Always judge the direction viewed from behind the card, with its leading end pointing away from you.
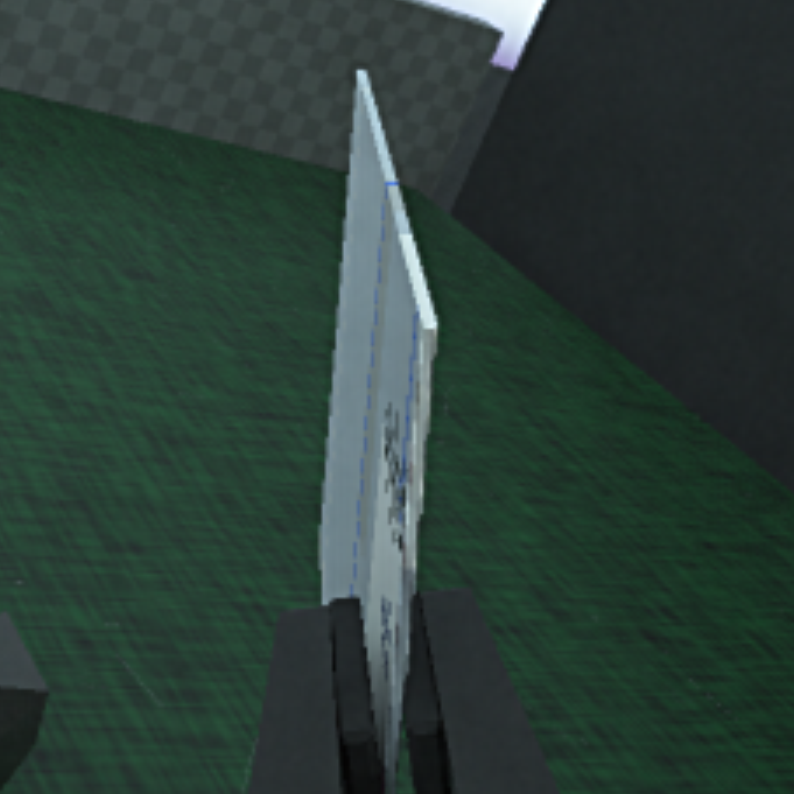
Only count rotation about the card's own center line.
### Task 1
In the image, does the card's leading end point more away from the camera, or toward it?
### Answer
Away
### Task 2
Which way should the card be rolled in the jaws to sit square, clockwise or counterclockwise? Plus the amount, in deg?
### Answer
Counterclockwise, 11.2°
